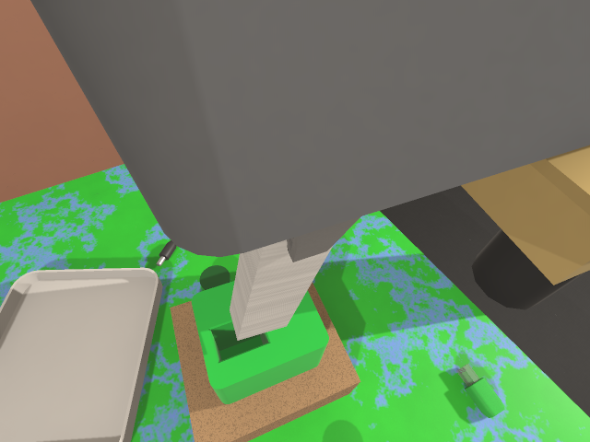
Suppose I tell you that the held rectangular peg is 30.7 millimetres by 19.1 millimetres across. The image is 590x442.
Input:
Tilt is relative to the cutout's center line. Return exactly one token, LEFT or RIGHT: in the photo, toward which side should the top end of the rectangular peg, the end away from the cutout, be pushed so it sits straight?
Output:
LEFT
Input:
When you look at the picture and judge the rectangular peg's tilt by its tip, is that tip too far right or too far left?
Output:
The tip is too far left.
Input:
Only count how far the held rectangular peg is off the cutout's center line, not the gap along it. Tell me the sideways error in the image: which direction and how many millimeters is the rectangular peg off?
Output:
Right, 13.3 mm
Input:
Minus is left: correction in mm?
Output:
-13.3 mm
